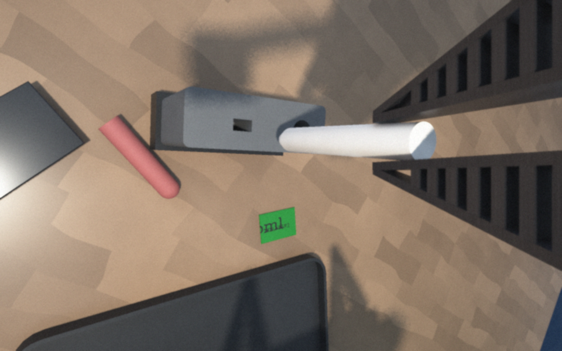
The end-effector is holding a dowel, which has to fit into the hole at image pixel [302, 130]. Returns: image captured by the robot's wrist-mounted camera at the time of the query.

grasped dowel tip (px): (284, 139)
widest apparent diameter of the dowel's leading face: 12 px
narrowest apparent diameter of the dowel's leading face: 11 px
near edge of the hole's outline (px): (293, 131)
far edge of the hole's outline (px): (310, 130)
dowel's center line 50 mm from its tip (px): (352, 140)
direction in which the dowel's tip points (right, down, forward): [-0.47, -0.10, 0.87]
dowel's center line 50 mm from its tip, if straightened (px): (357, 140)
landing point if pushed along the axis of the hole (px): (274, 139)
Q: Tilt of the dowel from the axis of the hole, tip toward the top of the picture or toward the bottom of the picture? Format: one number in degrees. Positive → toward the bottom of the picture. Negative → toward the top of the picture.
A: -0.2
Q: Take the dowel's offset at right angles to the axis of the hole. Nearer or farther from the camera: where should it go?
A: farther
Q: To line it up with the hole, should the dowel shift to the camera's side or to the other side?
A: the other side
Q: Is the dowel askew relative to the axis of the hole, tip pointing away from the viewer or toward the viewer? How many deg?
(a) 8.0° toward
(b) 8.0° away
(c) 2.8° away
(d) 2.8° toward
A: c
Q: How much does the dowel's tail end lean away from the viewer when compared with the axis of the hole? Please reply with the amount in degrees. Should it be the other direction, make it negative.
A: -2.8
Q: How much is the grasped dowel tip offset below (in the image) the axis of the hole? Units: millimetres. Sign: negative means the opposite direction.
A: 4.3
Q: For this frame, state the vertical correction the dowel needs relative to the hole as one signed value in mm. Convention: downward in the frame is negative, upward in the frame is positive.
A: +4.3 mm
